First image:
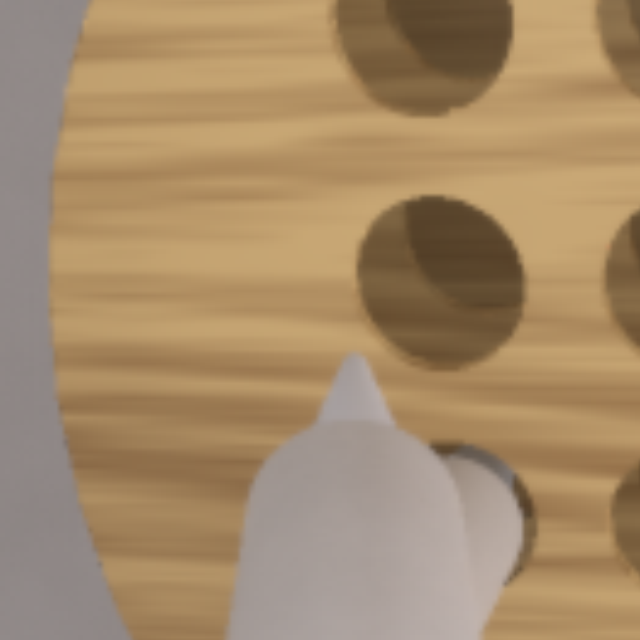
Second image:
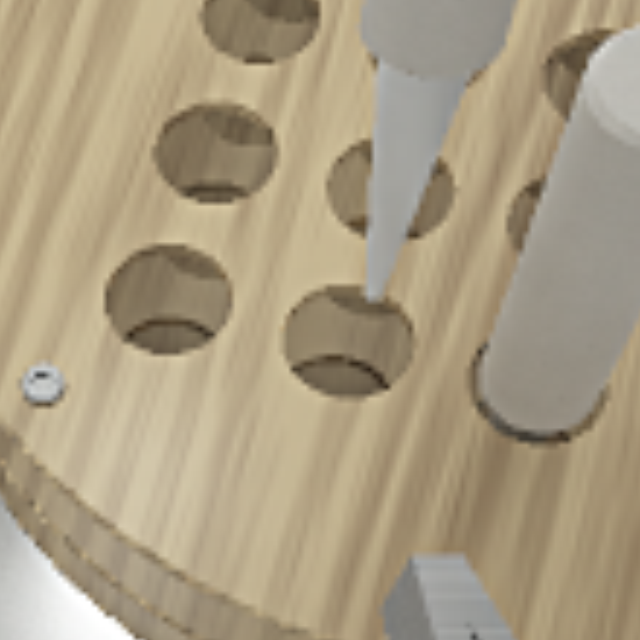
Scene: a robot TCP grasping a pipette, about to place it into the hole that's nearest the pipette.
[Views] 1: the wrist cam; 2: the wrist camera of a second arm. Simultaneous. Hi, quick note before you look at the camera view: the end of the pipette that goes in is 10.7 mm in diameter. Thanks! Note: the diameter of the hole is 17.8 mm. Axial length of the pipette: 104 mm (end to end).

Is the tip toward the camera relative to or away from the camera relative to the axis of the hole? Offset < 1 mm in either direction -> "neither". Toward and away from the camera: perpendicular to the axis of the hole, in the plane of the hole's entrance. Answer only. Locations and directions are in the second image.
toward
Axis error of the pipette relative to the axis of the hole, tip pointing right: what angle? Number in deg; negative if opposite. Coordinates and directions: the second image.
-1
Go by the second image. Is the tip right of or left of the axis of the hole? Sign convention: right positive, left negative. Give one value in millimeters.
+2.0
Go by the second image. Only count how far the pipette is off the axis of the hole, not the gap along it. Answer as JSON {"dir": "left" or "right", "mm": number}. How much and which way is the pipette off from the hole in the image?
{"dir": "right", "mm": 2.0}
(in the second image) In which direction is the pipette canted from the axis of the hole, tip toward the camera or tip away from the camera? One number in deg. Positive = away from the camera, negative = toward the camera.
-15
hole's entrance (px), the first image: (437, 285)
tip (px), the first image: (354, 364)
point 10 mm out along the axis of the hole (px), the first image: (413, 313)
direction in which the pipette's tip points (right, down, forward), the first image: [-0.07, -0.40, 0.92]
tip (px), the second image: (373, 294)
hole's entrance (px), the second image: (348, 340)
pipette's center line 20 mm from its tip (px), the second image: (400, 171)
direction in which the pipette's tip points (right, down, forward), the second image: [0.04, 0.63, 0.78]
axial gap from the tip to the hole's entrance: 19.3 mm
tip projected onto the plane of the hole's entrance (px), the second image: (358, 365)
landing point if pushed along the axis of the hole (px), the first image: (405, 306)
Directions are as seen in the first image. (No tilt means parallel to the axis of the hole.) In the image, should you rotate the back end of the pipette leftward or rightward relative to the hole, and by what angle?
Leftward, 15°
